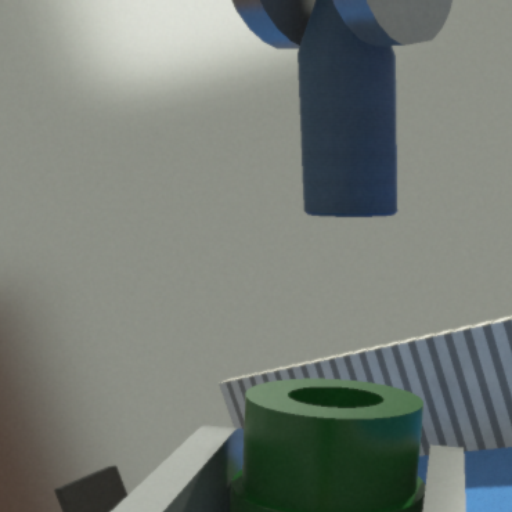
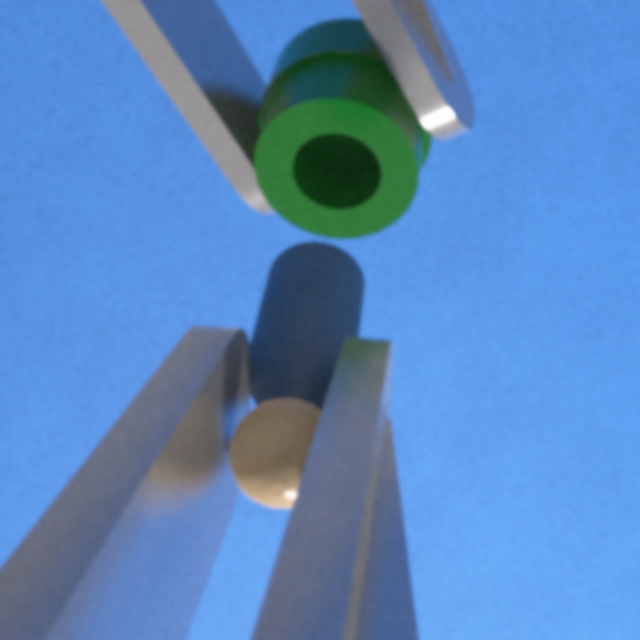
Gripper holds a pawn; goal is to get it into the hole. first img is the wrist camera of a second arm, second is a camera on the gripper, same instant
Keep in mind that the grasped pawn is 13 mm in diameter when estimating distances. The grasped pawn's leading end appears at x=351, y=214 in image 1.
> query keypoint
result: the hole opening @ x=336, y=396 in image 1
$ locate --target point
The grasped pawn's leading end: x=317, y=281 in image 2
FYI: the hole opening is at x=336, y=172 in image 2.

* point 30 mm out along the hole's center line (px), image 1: x=349, y=184
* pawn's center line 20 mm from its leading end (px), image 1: x=347, y=62
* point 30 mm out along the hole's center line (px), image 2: x=310, y=292
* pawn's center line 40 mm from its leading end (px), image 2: x=278, y=486
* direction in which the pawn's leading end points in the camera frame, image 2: [-0.04, -0.51, 0.86]
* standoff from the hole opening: 26 mm
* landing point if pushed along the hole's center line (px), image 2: x=338, y=178
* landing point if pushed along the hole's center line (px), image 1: x=339, y=395
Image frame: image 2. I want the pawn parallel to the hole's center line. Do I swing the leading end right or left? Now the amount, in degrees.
right, 0.7°
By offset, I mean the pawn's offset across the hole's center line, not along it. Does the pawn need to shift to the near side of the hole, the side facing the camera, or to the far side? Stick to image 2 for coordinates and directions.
near
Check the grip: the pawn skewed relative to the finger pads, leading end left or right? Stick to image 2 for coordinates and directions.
left
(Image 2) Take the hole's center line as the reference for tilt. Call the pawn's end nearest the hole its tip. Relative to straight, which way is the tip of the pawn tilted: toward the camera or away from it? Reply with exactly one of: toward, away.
away
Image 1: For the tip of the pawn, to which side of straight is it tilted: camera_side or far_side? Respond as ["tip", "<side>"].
["tip", "far_side"]
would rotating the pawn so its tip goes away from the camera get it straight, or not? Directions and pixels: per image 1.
no
